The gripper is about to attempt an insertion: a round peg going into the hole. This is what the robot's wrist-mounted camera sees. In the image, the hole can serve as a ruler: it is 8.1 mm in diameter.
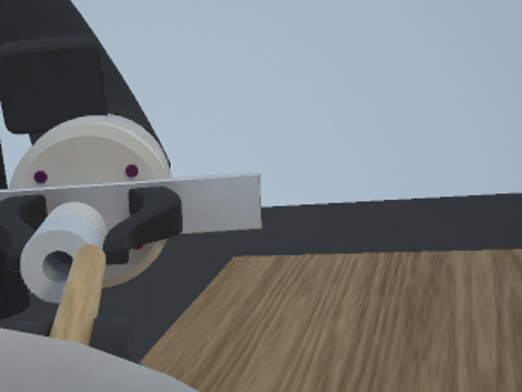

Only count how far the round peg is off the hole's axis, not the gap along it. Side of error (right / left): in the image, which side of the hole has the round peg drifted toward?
Right
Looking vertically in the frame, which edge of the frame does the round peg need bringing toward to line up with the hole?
The bottom edge
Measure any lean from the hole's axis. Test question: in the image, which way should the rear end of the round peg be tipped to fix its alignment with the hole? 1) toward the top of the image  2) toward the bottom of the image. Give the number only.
1
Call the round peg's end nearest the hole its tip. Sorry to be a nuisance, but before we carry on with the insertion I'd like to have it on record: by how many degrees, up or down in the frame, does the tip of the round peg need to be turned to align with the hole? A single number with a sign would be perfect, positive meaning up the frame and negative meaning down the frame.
-5°
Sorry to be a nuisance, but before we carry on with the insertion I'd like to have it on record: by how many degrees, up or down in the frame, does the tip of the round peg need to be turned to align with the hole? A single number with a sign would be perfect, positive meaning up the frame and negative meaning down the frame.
-5°
